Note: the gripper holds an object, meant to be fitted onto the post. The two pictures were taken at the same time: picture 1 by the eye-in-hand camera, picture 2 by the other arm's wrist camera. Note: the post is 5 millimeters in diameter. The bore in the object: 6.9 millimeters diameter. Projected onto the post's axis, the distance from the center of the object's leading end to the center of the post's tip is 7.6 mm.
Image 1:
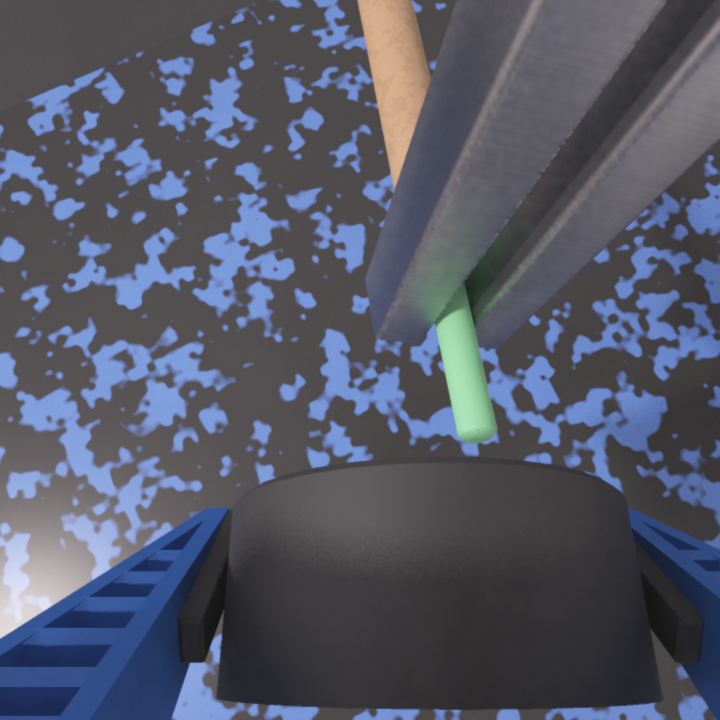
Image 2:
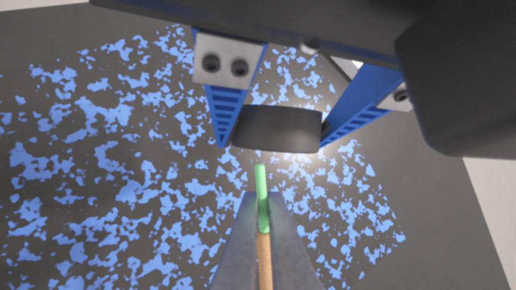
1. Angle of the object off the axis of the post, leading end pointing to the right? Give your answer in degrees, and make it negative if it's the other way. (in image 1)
+7

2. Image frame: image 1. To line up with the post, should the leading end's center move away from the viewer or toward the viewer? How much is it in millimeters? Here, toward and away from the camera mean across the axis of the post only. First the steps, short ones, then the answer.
Image 1: leading end at (423, 510), post at (479, 440)
Image 2: leading end at (274, 148), post at (259, 164)
Let g be the gap along the axis, d the offset away from image 1's camera, and s the offset to the right in image 1
s ≈ -8.2 mm
In image 1 it looks 6.9 mm out along the axis: 0.98 g + 0.21 d + 0.01 s = 6.9
In image 2 it looks 8.2 mm across the axis (right is positive): -0.47 d - 0.88 s = 8.2
Solving: g = 7.6 mm, d = -2.1 mm
Final answer: away, 2.1 mm

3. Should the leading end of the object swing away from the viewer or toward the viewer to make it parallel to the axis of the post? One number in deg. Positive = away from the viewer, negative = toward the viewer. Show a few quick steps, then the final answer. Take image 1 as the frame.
If it were straight, the object would be seen about 83° from end-on
It's seen about 78° from end-on
Its back end leans 83 - 78 = 5° toward the viewer, so its leading end points away from the viewer
Final answer: -5
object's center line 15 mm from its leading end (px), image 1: (430, 648)
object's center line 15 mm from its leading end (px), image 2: (276, 118)
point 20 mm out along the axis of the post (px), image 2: (256, 124)
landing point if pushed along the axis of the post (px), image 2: (275, 162)
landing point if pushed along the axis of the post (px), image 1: (413, 448)

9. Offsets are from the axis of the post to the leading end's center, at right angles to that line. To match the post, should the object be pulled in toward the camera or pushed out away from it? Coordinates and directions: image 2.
Pulled in

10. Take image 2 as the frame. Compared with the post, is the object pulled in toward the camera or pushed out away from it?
Pushed out

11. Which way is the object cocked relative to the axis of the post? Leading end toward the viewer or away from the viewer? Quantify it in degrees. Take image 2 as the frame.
away, 1°
